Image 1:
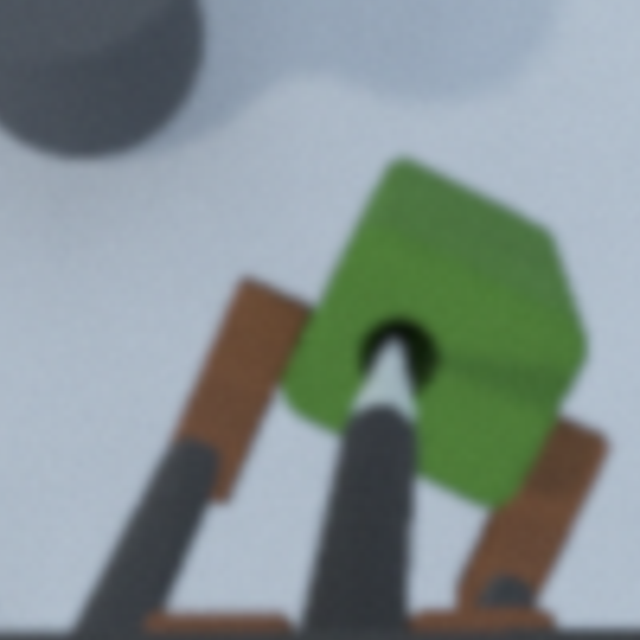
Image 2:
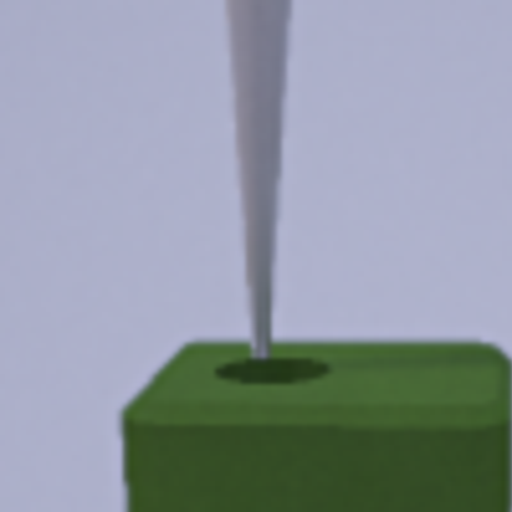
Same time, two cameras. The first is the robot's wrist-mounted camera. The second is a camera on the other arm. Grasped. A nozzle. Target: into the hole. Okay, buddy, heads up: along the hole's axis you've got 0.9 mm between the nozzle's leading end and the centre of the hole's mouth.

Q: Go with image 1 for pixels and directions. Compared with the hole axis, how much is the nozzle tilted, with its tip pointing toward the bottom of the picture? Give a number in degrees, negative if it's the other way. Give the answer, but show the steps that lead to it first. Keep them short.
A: Tip at (393, 349)
50 mm back along its center line: (377, 456)
If it were straight, that would be at (373, 449)
The difference has a component of 7.5 px toward the bottom of the picture
At about 10.44 px/mm, that's 7.5 / 10.44 = 0.7 mm
Its tail end leans asin(0.7 / 50) = 1° that way, so its tip points toward the top of the picture
=> -1

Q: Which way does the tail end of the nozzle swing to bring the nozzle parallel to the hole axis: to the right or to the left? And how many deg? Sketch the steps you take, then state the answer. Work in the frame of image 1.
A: Tip at (393, 349)
50 mm back along its center line: (377, 456)
If it were straight, that would be at (373, 449)
The difference has a component of 3.8 px to the right
At about 10.73 px/mm, that's 3.8 / 10.73 = 0.4 mm
Its tail end leans asin(0.4 / 50) = 0° that way
=> 0°

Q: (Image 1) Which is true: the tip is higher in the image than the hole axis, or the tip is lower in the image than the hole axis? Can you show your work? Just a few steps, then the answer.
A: Tip at (393, 349), hole at (398, 357)
Gap along the axis ≈ 0.9 mm
Pushed straight in, it lands at (393, 347)
Its miss has a component of 10.1 px toward the top of the picture
Scale that way ≈ 8.31 px/mm
Offset = 10.1 / 8.31 = 1.2 mm
=> higher
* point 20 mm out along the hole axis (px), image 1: (392, 392)
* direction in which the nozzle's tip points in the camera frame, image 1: [-0.01, -0.26, 0.97]
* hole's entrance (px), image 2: (273, 370)
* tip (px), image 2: (261, 357)
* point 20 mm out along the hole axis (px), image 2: (268, 131)
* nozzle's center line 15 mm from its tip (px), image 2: (259, 180)
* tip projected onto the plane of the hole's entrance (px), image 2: (261, 367)
